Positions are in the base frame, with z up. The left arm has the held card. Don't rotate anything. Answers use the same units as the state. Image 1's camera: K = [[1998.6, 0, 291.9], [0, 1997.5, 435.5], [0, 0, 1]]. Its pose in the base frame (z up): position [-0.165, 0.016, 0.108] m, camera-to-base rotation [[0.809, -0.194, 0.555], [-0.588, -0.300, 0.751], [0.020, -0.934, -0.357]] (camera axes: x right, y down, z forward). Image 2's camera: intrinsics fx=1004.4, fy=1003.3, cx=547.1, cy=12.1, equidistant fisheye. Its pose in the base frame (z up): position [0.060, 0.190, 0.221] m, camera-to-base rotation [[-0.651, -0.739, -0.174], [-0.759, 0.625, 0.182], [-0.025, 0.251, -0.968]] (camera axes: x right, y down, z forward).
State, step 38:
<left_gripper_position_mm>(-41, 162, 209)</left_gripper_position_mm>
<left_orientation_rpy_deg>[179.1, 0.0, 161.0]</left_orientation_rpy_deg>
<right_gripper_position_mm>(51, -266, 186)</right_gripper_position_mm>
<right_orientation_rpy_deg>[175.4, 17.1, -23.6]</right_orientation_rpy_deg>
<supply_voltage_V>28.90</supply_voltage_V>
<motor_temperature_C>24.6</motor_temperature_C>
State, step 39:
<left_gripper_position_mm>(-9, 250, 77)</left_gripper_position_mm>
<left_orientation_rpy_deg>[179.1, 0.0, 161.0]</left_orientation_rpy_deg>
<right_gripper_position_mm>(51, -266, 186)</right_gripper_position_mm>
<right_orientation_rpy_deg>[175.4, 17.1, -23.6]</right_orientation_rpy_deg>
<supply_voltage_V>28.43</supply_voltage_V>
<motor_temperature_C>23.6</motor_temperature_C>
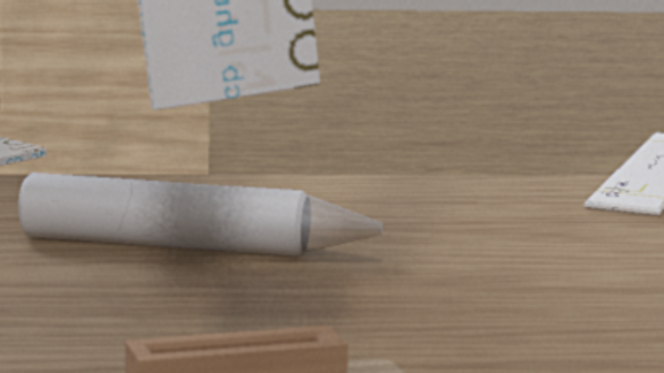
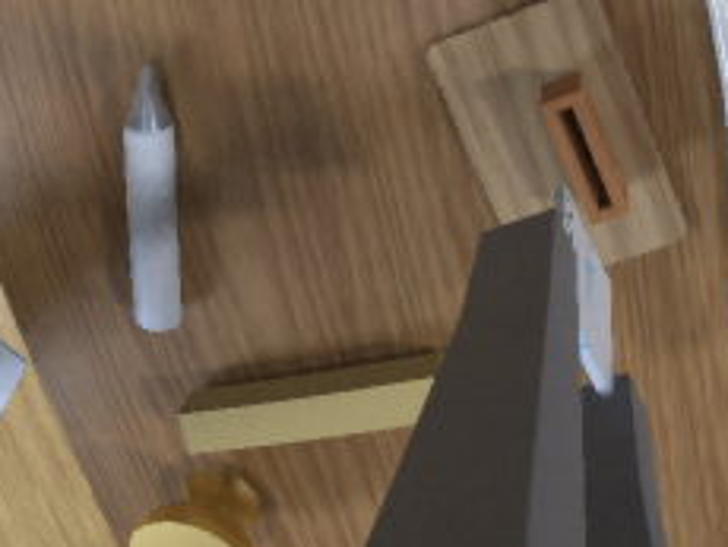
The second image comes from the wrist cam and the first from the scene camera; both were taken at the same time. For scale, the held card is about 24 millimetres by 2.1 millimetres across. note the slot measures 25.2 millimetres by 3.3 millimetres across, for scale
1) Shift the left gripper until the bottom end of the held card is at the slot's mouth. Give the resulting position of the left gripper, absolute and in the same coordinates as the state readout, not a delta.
(-9, 249, 41)
